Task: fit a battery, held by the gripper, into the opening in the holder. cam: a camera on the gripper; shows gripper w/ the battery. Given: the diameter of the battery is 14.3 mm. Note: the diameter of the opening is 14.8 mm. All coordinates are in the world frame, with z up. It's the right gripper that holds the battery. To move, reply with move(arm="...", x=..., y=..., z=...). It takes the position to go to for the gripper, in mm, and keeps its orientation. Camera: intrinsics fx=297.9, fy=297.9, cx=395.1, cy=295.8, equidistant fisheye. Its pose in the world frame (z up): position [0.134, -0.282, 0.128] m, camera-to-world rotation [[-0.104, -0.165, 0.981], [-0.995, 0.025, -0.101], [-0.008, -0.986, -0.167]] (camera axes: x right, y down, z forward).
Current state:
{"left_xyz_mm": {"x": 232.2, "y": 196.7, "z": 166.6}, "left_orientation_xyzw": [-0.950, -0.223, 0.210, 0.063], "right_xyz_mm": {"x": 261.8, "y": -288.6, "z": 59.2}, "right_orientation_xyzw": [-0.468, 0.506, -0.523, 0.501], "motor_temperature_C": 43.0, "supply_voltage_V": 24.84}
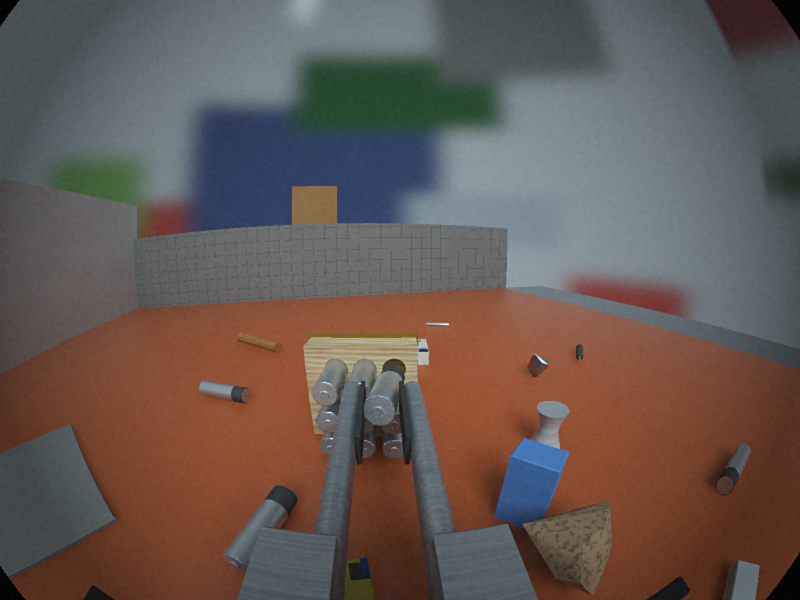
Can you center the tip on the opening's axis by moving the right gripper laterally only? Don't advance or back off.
move(arm="right", x=261.7, y=-289.4, z=58.5)

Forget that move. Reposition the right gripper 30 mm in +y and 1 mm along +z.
move(arm="right", x=261.8, y=-258.6, z=60.2)
